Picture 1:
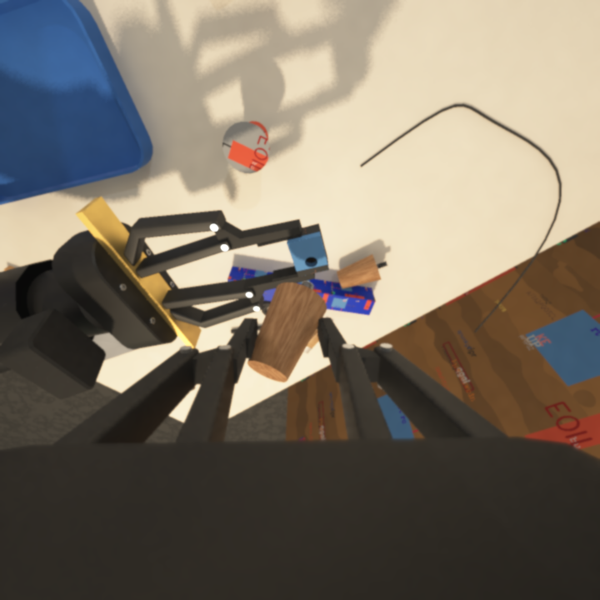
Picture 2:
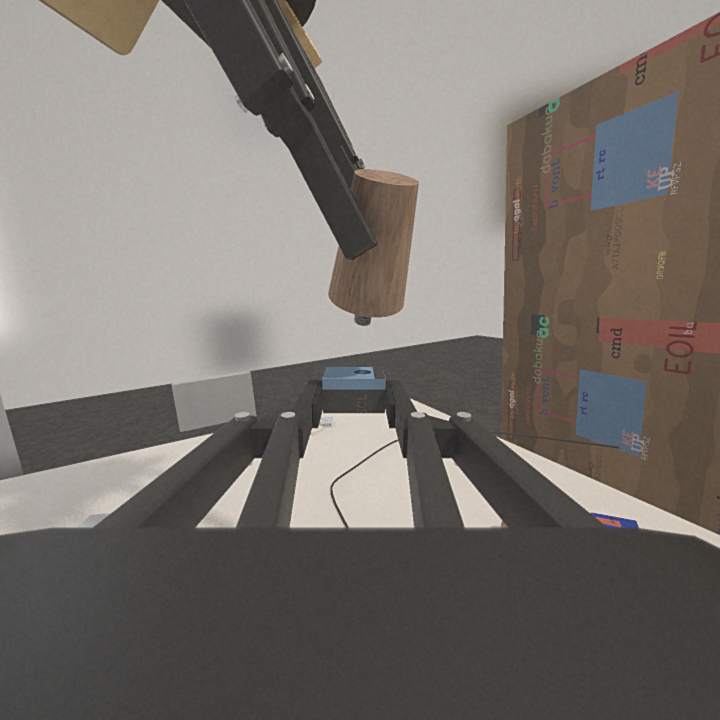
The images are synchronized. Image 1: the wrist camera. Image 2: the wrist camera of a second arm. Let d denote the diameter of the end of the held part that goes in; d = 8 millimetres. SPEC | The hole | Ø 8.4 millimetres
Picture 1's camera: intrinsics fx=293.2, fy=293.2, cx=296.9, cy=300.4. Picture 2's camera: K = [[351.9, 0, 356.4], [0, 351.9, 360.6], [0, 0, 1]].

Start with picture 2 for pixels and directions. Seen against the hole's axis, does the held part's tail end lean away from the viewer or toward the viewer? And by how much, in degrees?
toward, 25.1°
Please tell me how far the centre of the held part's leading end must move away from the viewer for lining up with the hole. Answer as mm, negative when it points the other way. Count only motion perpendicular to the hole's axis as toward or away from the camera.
2.5
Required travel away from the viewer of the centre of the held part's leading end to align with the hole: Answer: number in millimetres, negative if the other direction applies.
2.5
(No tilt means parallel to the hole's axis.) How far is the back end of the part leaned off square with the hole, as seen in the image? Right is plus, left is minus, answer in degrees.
8.3°
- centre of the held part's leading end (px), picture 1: (308, 284)
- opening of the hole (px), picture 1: (311, 262)
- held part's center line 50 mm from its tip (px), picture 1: (274, 356)
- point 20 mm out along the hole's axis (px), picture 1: (312, 280)
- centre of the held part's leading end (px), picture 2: (362, 321)
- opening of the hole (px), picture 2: (363, 372)
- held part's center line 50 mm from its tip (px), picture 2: (382, 204)
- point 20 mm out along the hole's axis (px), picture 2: (363, 329)
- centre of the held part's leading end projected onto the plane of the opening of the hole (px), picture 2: (361, 373)
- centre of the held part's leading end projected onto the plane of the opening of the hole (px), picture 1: (307, 262)
